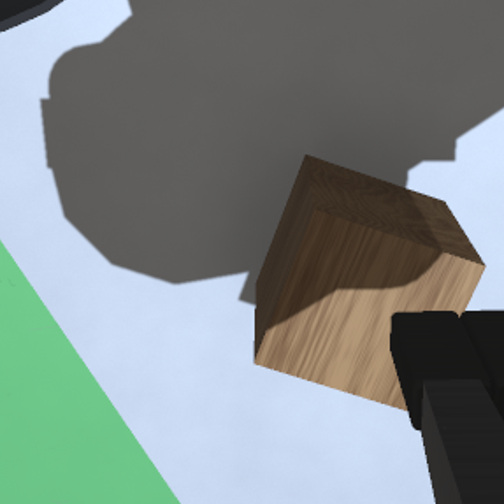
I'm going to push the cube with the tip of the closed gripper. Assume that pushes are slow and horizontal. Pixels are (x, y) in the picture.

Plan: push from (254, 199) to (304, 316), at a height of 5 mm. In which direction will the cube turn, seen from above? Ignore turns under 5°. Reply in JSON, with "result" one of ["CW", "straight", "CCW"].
{"result": "CCW"}
